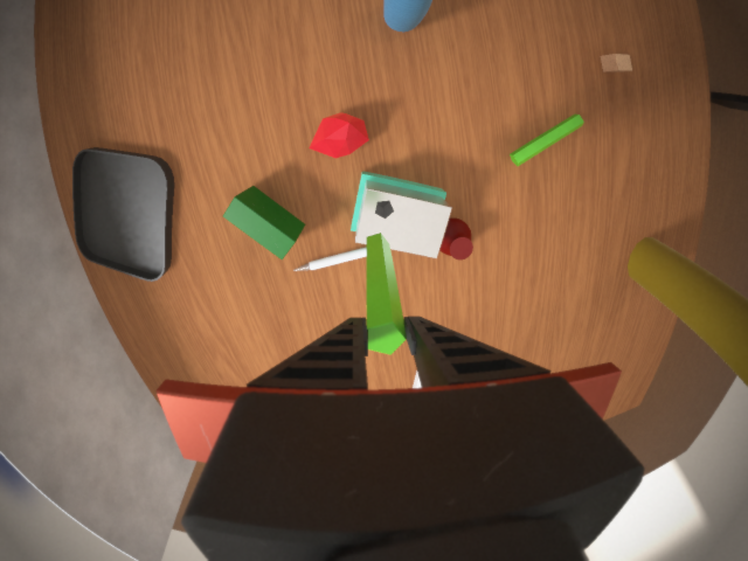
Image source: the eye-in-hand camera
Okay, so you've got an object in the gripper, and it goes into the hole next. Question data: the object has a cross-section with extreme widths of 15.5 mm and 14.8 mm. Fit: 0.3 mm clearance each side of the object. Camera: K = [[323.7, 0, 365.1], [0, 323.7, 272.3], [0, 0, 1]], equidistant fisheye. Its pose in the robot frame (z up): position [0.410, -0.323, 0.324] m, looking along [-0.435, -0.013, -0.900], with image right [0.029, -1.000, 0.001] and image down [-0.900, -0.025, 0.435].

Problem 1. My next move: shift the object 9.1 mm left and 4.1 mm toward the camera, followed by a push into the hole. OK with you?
No. That move goes the wrong way. Roll the object 11° clockwise, as seen from its rear end. Shift the object 9.1 mm right and 4.1 mm toward the camera. Then guide it straight in.
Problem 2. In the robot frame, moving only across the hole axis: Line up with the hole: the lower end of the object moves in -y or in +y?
-y
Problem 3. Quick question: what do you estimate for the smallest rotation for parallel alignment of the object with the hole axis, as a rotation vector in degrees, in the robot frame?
[0, 0, 0]
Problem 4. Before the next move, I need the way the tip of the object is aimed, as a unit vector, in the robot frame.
[0.00, 0.00, -1.00]
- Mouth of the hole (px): (384, 209)
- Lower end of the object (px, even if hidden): (376, 243)
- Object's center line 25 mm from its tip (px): (378, 259)
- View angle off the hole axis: 15°
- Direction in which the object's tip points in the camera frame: [0.00, -0.43, 0.90]
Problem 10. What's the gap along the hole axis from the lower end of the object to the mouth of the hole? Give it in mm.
Can't tell exactly when looking along the axis: about 53 to 80 mm. A look from the side would help.
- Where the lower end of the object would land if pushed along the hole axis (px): (374, 215)
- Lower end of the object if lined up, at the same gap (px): (390, 235)
